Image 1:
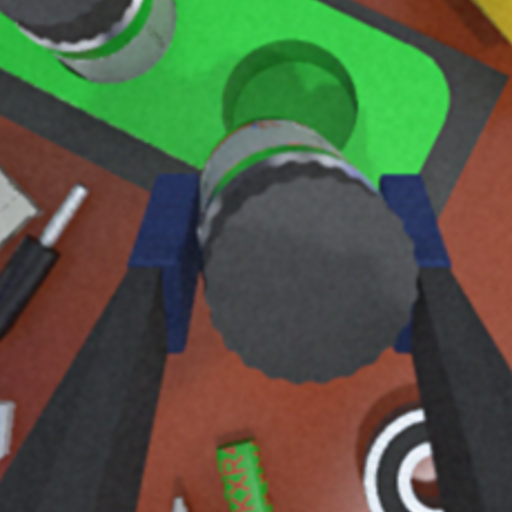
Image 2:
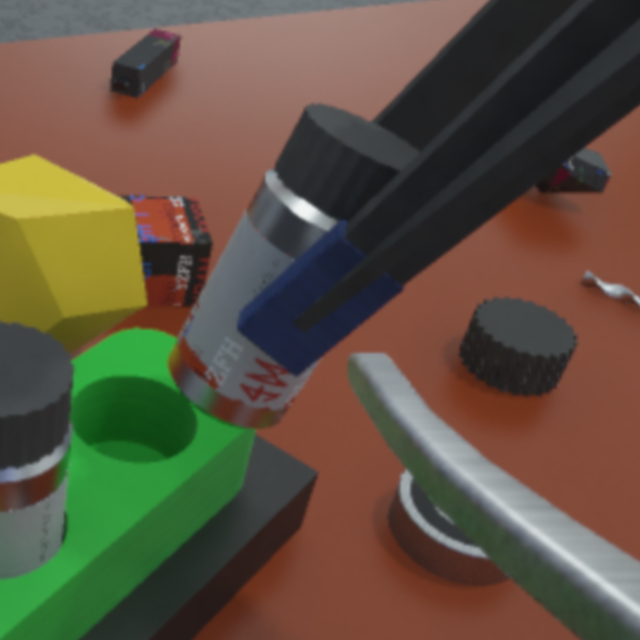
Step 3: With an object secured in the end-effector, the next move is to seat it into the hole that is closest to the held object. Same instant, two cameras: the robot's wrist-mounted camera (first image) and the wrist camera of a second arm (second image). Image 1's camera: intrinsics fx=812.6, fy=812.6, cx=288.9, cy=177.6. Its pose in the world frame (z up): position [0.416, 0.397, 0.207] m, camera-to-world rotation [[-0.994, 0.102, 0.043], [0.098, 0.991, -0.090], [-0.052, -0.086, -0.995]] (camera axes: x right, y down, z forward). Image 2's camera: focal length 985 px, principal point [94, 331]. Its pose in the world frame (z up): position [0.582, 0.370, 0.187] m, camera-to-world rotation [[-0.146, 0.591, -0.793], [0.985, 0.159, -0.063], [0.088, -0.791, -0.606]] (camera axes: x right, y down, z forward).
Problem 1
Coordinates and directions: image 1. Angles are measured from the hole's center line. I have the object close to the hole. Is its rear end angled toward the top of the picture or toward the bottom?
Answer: Bottom
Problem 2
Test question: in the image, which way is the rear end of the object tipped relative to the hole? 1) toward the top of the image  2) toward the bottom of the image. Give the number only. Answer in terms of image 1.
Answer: 2
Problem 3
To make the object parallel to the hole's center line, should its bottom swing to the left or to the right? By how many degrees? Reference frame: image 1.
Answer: 9° right
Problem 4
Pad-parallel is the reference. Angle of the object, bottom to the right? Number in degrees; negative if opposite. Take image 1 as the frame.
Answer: -6
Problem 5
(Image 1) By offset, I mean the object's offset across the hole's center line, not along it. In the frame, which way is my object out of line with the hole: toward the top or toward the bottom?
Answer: bottom
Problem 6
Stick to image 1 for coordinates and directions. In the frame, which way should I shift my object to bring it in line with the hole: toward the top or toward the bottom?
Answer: top
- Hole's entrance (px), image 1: [289, 106]
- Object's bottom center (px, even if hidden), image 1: [270, 185]
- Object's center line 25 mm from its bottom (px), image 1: [283, 216]
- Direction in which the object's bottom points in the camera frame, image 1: [-0.10, -0.18, 0.98]
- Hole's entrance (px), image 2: [133, 417]
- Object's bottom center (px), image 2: [221, 392]
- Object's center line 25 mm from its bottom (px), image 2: [279, 293]
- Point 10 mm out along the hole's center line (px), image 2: [138, 382]
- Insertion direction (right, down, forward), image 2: [-0.09, 0.79, 0.61]
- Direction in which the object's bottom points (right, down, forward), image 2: [-0.38, 0.78, 0.49]
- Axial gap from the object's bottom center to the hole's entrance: 14.5 mm
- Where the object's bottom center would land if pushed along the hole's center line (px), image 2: [210, 443]
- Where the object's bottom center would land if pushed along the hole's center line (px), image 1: [276, 191]
